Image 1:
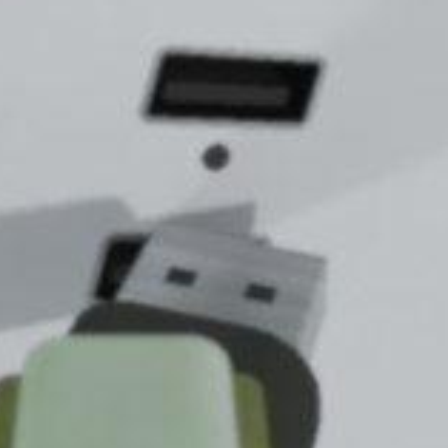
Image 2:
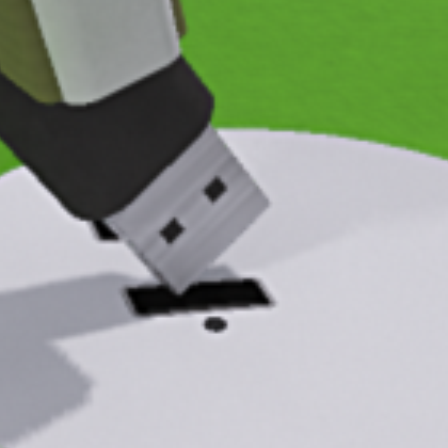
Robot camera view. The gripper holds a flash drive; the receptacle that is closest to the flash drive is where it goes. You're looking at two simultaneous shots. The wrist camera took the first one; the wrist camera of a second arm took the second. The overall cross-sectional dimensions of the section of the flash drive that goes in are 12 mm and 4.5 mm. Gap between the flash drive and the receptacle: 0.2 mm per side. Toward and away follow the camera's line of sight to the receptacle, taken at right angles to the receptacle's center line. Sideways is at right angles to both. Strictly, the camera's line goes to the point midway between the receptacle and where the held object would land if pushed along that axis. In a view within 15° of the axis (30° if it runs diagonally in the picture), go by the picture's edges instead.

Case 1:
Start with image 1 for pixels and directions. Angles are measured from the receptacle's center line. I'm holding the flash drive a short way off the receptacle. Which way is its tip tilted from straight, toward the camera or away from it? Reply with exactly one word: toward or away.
away

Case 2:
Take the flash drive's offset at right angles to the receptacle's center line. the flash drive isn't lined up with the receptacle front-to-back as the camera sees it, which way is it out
forward, toward the camera

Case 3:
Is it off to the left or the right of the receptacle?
right

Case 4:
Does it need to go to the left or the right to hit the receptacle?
left

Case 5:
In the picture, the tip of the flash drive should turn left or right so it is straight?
left

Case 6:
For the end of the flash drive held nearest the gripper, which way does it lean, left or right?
left

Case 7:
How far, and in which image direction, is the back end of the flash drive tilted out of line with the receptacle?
30.3° to the left

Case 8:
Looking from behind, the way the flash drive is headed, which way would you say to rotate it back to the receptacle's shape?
Clockwise.

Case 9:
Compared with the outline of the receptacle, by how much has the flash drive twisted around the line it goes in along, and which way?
Anticlockwise, 14.6°.

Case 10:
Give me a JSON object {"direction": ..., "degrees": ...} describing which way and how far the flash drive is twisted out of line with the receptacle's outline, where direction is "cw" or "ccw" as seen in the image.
{"direction": "ccw", "degrees": 14.6}
